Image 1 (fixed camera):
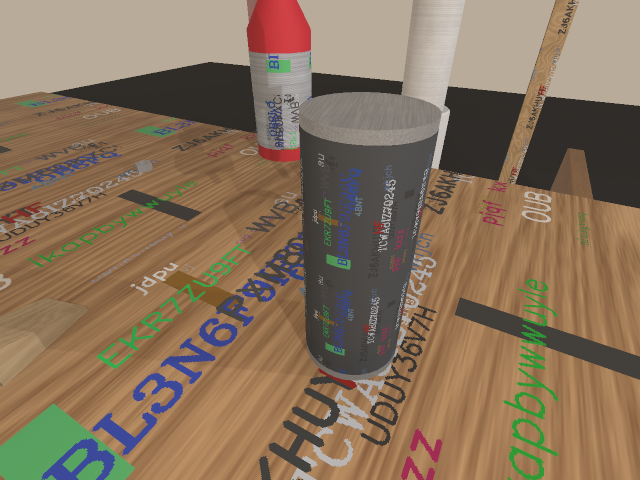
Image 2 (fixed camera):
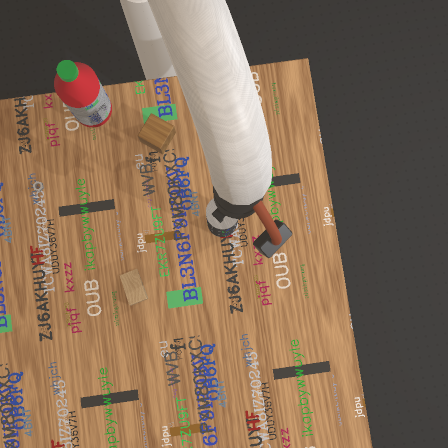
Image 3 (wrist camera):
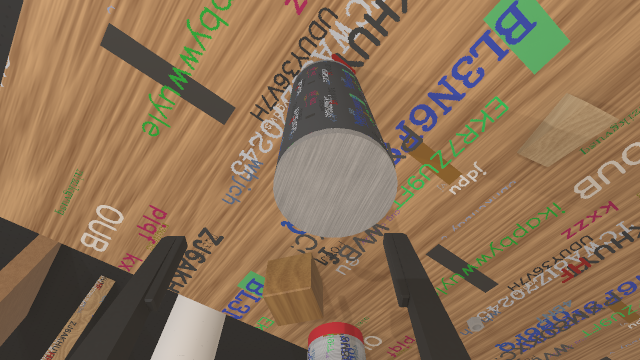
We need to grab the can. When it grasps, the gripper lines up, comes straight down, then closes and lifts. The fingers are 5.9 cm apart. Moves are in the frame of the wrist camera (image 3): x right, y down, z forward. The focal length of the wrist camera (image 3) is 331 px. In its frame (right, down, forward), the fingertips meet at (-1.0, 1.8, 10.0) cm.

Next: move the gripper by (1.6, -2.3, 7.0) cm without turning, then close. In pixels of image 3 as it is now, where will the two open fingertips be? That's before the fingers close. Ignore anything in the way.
(274, 170) and (389, 168)

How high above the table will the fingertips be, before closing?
10.5 cm

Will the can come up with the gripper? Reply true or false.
true

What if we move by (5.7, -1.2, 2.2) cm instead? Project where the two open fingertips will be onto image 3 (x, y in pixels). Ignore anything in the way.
(367, 196) and (527, 194)

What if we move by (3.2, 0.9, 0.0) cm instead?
(294, 268) and (489, 265)

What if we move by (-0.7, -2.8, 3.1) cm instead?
(201, 155) and (351, 153)

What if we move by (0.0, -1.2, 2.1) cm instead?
(210, 197) and (371, 194)
